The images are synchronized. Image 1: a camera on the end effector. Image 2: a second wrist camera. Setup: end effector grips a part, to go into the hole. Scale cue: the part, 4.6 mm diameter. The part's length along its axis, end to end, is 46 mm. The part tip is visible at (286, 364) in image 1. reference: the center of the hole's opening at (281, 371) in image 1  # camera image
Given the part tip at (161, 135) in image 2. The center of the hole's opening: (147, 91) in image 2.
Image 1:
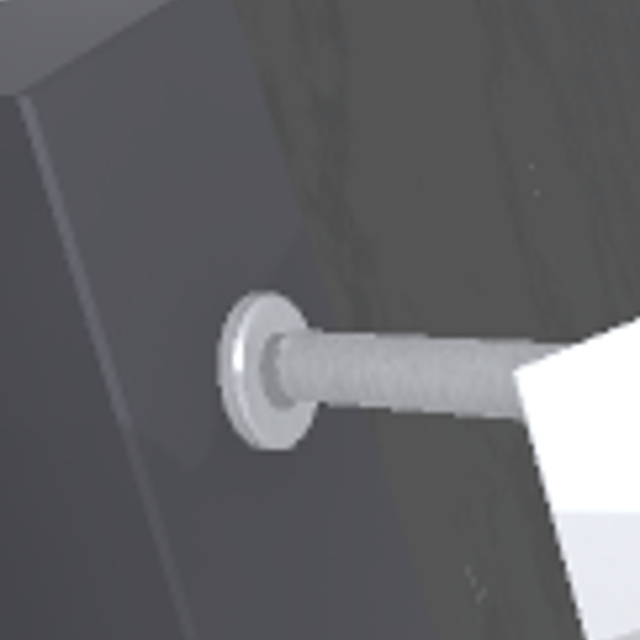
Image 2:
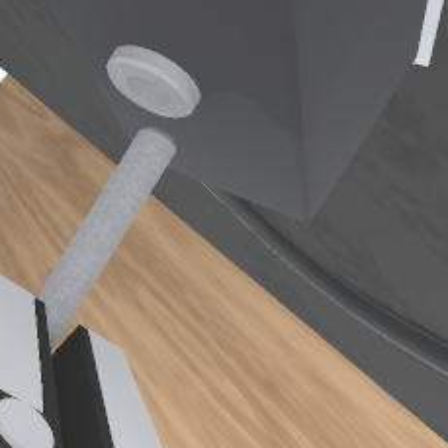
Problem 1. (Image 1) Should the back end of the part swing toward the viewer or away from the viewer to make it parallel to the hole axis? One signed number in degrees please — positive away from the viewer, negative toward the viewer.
0
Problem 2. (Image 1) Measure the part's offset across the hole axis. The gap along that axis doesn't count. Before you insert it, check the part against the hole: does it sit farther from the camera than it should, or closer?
Closer
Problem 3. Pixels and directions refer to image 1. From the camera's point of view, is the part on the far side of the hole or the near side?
The near side
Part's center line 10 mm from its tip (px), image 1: (411, 373)
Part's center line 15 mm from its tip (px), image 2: (88, 253)
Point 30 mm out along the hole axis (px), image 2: (2, 327)
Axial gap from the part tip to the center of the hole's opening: 3 mm
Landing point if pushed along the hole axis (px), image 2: (176, 110)
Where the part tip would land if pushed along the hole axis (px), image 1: (250, 362)
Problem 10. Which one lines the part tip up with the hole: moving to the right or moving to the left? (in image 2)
Left
